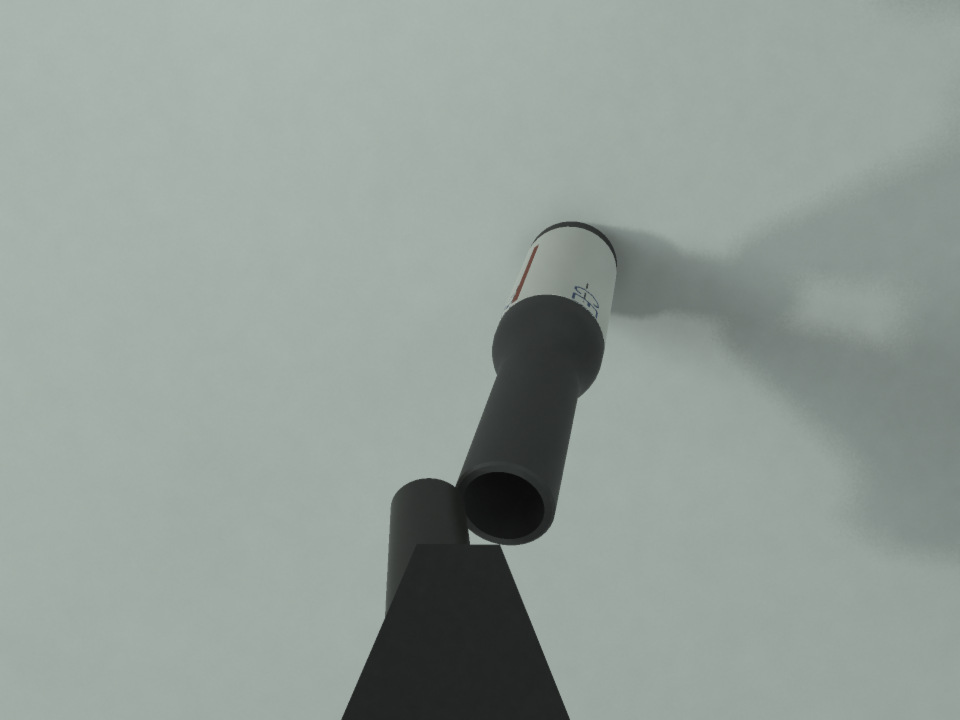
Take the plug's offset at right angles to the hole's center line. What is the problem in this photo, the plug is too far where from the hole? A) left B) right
A

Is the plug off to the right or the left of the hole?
It's off to the left.

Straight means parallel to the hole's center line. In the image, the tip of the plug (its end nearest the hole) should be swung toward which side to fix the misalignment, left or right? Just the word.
right

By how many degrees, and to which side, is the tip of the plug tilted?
16° to the left
